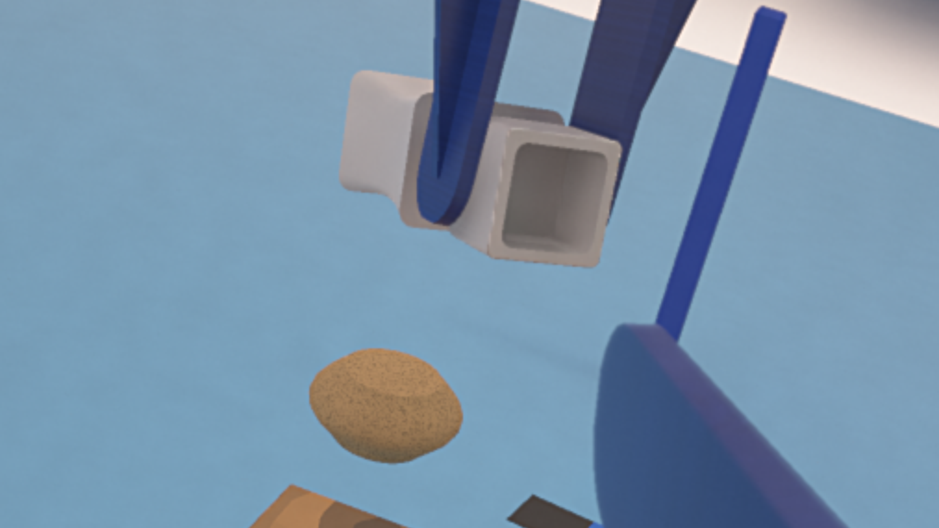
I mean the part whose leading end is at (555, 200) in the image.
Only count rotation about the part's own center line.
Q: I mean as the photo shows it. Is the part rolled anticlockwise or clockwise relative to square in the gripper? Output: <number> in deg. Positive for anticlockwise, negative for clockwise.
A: 5
